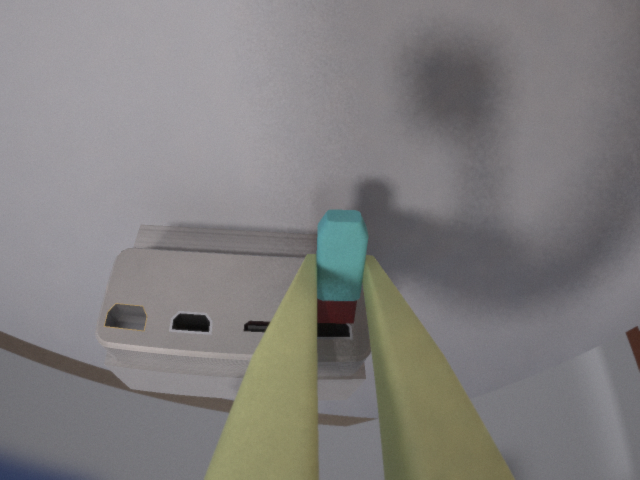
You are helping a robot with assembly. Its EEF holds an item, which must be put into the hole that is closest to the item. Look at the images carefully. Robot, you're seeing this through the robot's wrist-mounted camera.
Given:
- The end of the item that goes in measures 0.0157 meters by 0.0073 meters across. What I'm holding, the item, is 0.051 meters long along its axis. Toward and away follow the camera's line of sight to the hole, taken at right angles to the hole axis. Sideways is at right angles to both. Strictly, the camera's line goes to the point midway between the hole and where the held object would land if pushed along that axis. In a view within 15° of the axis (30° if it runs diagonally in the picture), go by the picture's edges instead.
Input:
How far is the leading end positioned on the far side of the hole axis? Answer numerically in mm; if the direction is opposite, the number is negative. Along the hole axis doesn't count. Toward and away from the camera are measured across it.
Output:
+4

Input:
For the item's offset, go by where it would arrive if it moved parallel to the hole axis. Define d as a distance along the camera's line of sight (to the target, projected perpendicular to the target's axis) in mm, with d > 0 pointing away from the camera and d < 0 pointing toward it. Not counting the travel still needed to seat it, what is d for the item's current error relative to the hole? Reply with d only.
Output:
4

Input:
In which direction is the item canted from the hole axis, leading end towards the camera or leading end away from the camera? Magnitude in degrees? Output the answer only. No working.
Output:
towards, 14 degrees

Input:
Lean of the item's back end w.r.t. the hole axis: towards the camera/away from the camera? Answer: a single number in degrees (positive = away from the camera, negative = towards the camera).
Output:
+14

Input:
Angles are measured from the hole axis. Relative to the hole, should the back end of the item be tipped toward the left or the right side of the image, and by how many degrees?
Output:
Toward the right side, 12 degrees

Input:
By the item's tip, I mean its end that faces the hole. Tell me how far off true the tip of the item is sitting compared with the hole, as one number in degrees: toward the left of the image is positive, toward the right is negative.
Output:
-12°

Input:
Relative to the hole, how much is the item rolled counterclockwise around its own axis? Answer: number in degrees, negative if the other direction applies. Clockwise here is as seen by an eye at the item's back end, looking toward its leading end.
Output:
-4

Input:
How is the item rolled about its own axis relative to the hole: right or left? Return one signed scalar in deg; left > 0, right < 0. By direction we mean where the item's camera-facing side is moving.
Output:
+4

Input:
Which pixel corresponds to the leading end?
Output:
[335, 317]

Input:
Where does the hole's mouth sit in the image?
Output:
[330, 328]

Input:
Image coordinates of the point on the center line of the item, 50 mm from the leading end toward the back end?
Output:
[343, 217]

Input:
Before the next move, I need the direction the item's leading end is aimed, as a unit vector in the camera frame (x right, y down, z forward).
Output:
[-0.05, 0.82, 0.56]

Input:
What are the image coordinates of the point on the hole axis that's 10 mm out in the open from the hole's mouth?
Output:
[335, 318]

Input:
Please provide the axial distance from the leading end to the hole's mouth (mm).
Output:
4 mm

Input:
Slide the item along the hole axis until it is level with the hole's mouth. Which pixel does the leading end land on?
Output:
[333, 321]

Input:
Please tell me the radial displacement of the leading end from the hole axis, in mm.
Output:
4 mm
